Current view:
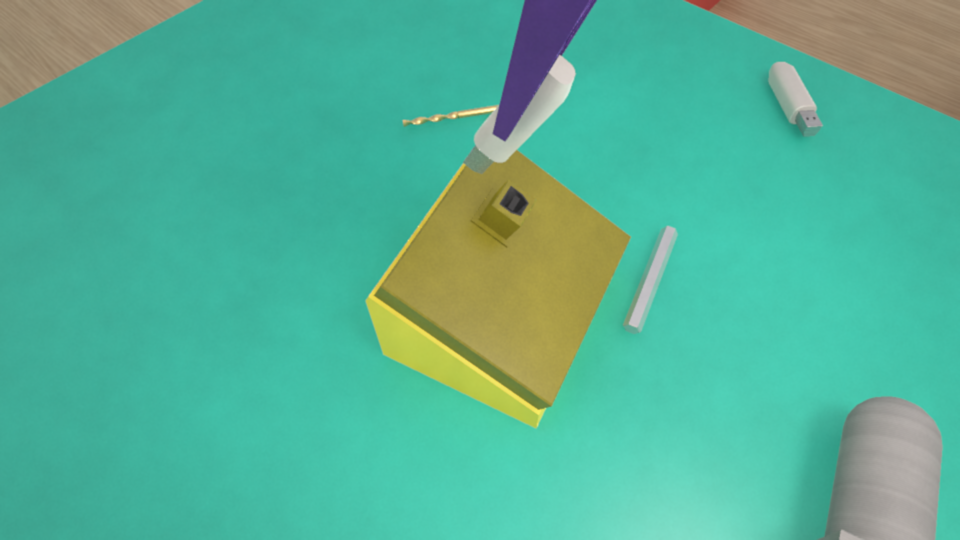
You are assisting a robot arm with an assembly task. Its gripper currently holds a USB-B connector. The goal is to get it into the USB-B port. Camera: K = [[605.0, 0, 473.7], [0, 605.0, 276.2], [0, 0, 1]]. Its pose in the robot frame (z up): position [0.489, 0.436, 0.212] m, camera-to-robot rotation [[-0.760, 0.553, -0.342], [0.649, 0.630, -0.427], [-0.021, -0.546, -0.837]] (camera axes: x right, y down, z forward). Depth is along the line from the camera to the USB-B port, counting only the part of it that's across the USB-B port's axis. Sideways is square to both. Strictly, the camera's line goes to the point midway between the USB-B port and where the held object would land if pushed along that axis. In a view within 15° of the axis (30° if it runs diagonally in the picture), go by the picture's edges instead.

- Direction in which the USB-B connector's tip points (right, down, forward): [-0.43, 0.32, 0.84]
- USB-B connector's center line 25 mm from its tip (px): [513, 121]
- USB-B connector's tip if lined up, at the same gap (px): [534, 183]
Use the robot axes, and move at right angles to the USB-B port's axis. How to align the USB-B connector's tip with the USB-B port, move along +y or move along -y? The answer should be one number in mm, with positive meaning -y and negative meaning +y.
-13.8
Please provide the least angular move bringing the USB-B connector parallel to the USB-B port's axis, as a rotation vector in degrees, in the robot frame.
[2, 3, -1]
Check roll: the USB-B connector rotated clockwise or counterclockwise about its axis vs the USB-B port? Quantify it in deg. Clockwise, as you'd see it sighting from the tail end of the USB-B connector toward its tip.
0.0 degrees
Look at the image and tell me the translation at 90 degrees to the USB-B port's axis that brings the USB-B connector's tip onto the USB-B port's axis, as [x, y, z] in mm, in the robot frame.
[-13.7, 13.8, -8.8]
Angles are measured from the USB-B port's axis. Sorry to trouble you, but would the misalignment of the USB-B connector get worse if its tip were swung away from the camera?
No
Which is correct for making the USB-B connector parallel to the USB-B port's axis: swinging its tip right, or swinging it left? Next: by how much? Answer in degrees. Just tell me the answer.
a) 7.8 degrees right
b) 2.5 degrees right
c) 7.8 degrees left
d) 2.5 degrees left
b
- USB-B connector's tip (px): [476, 162]
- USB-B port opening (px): [515, 202]
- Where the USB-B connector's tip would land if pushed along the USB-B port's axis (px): [460, 183]
